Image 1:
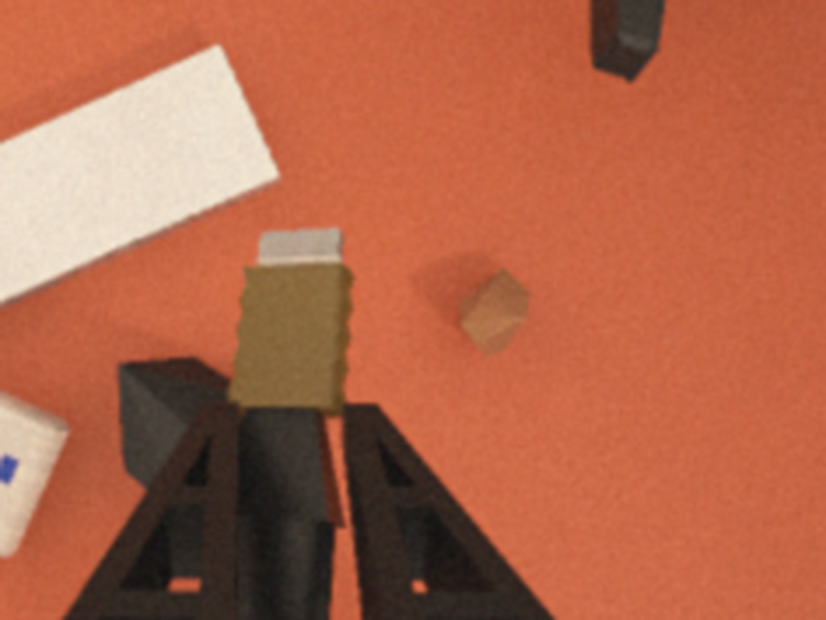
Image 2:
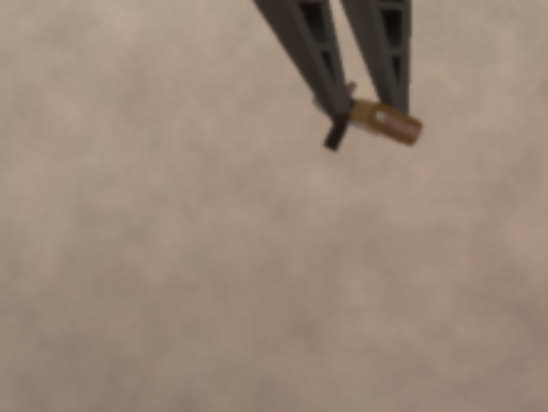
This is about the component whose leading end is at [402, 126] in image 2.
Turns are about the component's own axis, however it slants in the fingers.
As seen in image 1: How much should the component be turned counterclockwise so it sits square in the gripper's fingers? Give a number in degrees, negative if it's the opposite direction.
-22

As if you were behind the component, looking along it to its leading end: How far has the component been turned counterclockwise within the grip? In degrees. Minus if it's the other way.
22

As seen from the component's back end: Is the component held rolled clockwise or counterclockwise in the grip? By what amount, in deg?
22° counterclockwise
